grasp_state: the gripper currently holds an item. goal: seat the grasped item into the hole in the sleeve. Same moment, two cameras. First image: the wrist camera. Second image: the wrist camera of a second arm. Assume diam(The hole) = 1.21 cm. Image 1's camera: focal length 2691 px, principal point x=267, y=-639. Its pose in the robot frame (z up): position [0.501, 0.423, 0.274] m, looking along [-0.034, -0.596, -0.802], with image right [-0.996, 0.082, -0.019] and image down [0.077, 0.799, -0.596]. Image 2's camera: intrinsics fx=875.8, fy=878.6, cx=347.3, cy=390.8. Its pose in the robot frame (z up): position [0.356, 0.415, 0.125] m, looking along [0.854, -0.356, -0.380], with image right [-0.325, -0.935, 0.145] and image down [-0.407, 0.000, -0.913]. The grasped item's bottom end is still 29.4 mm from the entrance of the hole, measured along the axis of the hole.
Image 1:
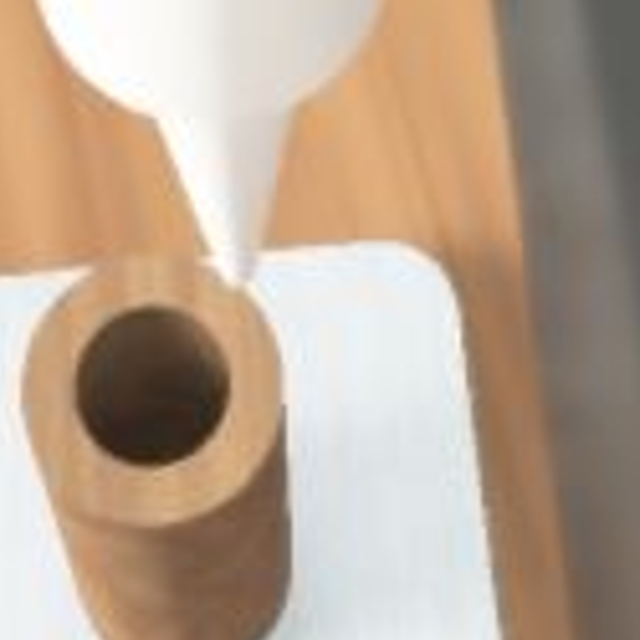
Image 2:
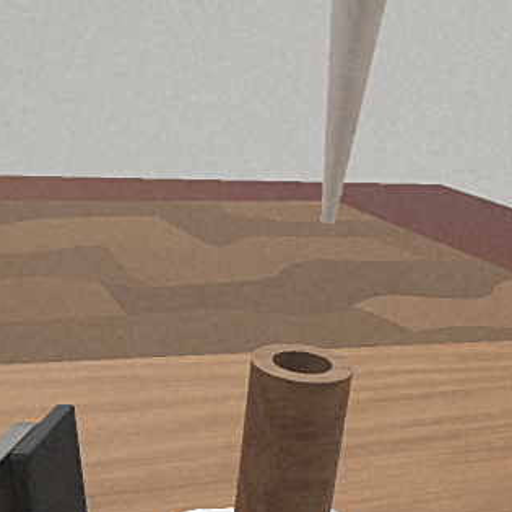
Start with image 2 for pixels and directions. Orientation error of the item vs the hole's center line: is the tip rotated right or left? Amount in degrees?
0°

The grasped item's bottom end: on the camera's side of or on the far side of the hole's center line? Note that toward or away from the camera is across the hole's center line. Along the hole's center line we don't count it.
Camera's side

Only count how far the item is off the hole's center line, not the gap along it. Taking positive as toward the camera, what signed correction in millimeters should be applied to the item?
-7.4 mm

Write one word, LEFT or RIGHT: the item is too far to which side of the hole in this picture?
RIGHT

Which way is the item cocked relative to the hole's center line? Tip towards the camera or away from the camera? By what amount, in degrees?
0°

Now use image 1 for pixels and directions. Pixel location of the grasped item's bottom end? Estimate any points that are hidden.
x=239, y=269

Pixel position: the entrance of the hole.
x=152, y=385

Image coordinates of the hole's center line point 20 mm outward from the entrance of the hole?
x=136, y=302

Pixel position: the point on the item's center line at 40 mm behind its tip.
x=219, y=34

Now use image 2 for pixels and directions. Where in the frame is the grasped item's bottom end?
x=327, y=222

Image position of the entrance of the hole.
x=302, y=362

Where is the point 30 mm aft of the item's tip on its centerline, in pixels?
x=352, y=40

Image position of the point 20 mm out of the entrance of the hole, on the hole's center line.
x=315, y=263

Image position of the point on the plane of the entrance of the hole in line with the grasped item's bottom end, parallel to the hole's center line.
x=306, y=377

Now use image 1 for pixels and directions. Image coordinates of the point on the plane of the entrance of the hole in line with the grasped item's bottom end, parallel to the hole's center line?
x=249, y=395
